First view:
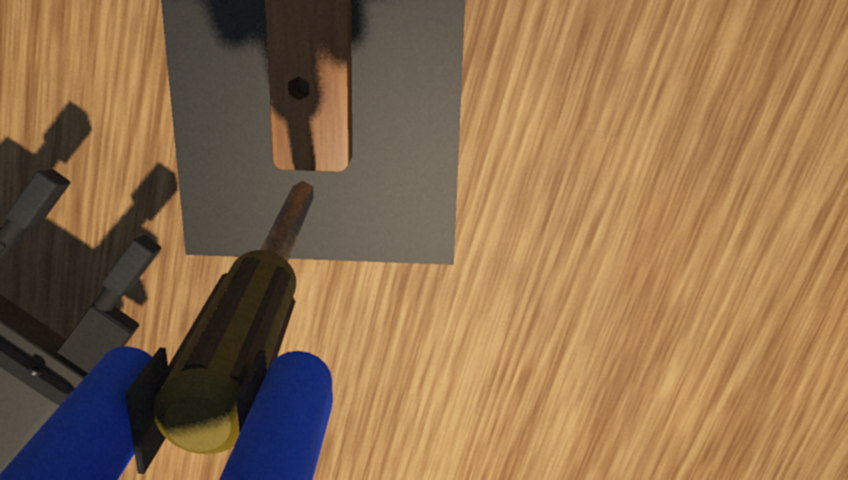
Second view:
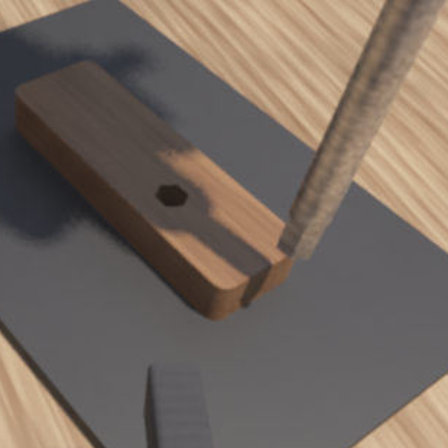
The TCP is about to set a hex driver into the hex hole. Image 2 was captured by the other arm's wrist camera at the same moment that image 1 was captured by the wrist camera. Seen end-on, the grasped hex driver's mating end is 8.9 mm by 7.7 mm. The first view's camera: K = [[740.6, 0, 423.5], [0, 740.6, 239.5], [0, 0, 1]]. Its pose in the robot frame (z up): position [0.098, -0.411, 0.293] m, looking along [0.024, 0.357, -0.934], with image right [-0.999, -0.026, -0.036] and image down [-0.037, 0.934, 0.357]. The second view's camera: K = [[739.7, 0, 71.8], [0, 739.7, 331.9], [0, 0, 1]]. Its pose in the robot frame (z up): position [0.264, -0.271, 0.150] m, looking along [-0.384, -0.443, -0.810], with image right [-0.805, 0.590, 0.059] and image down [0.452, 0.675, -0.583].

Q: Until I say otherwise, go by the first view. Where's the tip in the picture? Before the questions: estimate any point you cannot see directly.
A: [303, 191]
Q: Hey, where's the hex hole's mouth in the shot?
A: [298, 88]
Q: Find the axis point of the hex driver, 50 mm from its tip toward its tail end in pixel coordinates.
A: [281, 239]
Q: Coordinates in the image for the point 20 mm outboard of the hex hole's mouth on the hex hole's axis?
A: [287, 98]
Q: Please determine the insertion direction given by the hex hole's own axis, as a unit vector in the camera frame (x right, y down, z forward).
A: [0.04, -0.36, 0.93]
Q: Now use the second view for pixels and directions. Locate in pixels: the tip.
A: [293, 248]
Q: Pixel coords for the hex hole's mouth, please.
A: [171, 195]
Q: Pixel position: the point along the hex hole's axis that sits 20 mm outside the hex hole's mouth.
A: [185, 133]
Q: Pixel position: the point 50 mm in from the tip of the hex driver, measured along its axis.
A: [392, 47]
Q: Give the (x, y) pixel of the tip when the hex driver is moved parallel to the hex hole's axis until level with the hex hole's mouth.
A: [279, 281]
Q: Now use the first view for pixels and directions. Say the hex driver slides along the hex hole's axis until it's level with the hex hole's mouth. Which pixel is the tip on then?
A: [309, 182]
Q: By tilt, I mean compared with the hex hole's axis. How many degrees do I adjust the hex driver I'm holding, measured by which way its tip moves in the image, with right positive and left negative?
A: 3°
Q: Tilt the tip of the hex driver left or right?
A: Right
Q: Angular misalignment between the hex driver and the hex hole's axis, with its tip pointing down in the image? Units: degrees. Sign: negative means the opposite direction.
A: 0
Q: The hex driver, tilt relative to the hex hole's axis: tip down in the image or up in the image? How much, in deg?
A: 0°
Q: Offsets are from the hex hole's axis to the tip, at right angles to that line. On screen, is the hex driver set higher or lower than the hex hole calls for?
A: lower
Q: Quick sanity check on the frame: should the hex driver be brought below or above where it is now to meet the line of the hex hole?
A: Above
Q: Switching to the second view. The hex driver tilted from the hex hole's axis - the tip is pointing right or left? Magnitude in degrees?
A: Left, 2°
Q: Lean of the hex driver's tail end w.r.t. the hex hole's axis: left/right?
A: Right
